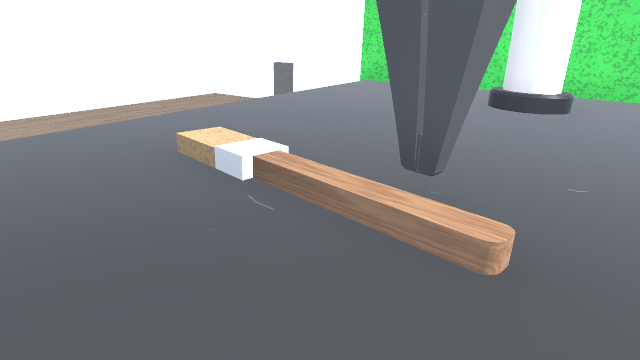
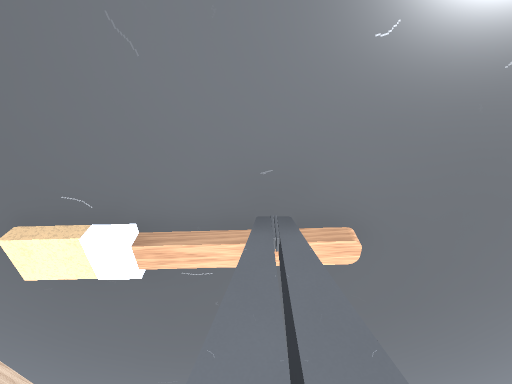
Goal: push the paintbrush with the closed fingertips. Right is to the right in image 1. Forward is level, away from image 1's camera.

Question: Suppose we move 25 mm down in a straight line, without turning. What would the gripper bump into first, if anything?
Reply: The table
